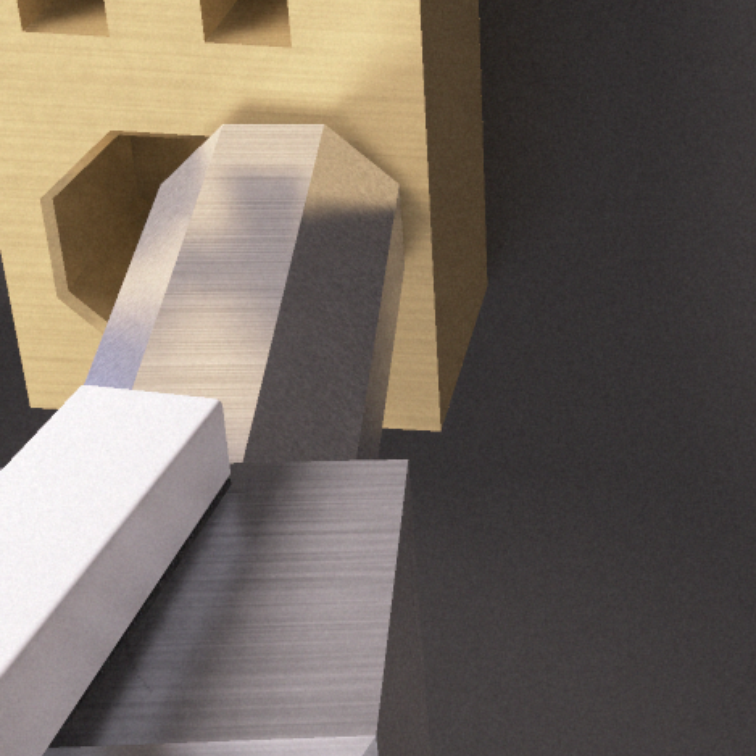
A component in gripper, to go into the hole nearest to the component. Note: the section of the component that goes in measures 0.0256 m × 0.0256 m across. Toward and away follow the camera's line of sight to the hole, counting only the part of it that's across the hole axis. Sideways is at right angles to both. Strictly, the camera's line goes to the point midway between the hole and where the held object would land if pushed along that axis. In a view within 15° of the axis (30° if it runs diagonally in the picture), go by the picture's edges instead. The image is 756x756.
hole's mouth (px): (185, 257)
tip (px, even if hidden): (286, 222)
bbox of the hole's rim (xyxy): [51, 139, 316, 366]
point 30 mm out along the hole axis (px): (92, 405)
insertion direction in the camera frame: [0.02, -0.51, 0.86]
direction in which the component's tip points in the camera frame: [-0.10, -0.54, 0.84]
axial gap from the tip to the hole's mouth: 1.8 mm
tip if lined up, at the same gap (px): (180, 265)
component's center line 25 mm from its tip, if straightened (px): (220, 342)
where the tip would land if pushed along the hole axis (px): (290, 215)

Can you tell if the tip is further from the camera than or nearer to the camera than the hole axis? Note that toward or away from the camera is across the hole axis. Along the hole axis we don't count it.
nearer

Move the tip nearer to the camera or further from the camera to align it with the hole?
further

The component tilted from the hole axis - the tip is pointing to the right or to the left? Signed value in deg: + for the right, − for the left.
-7.3
